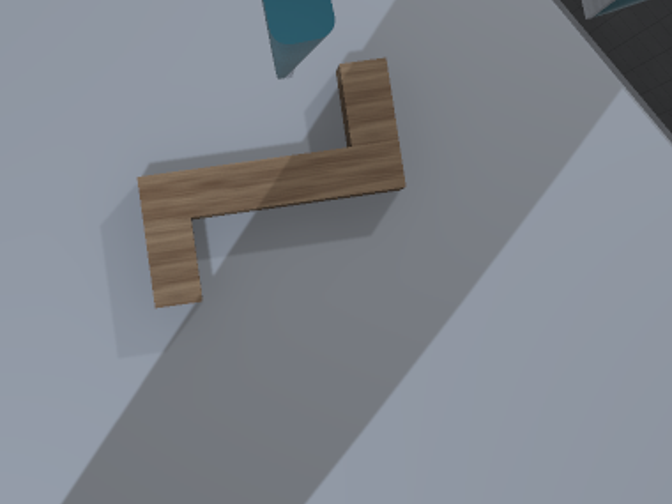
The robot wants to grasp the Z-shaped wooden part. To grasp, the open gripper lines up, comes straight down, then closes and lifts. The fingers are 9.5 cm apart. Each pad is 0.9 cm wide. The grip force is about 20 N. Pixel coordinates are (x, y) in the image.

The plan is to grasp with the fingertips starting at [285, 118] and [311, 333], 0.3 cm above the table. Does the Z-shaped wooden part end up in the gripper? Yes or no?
Yes
